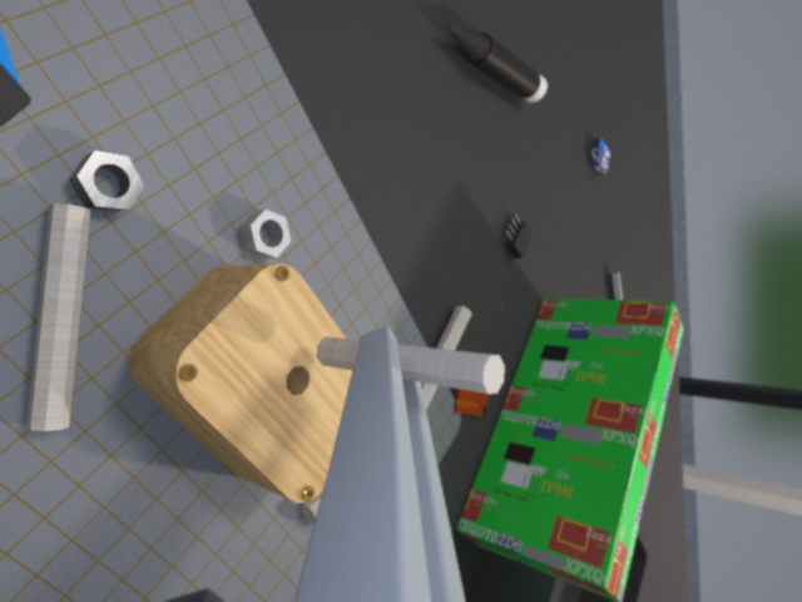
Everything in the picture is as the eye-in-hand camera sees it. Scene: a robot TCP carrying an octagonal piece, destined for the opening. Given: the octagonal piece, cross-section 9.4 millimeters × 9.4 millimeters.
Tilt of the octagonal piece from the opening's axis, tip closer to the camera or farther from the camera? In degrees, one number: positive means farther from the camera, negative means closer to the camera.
0
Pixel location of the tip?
[328, 351]
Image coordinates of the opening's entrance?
[298, 380]
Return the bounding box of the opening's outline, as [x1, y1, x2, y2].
[286, 366, 309, 395]
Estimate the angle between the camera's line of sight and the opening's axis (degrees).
38°
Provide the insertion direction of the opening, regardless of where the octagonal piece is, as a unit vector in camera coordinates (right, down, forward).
[-0.74, -0.02, 0.67]
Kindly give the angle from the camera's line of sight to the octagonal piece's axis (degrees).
40°
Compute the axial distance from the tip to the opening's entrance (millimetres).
11.6 mm
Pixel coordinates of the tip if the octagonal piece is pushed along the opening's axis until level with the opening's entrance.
[306, 348]
